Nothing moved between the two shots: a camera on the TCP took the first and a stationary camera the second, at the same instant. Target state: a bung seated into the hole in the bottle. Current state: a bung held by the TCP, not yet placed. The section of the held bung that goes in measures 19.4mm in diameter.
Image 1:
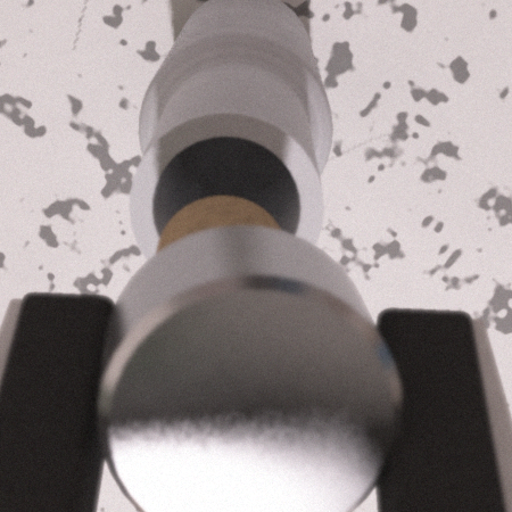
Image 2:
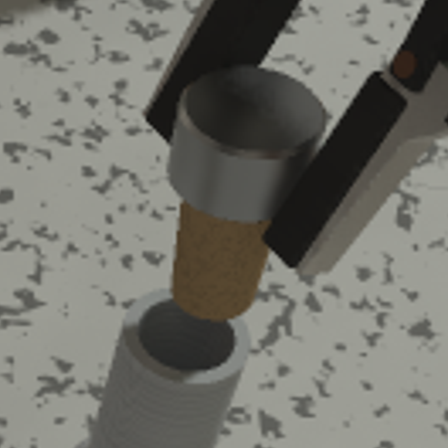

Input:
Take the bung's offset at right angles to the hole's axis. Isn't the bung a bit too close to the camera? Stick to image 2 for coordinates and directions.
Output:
No
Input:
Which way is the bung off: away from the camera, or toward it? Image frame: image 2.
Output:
away
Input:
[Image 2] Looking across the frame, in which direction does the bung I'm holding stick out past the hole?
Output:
To the right.
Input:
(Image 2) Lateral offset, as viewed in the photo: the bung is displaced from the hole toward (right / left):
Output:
Right
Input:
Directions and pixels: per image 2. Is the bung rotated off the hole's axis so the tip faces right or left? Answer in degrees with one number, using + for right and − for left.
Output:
4
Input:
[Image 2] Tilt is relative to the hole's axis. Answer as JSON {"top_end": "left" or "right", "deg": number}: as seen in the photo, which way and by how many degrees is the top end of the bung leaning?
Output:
{"top_end": "left", "deg": 4}
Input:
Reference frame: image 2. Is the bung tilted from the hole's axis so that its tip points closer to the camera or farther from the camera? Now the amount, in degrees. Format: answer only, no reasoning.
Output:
Closer, 4°
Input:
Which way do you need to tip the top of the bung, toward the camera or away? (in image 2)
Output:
toward
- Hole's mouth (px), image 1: [226, 209]
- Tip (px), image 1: [221, 259]
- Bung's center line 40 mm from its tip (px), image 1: [247, 400]
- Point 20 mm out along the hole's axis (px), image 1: [220, 255]
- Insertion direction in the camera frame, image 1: [0.04, -0.28, 0.96]
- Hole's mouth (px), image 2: [186, 334]
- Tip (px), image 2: [212, 291]
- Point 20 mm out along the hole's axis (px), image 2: [208, 265]
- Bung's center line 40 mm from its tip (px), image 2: [249, 128]
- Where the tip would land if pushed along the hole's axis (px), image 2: [200, 328]
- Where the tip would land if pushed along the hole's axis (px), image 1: [224, 233]
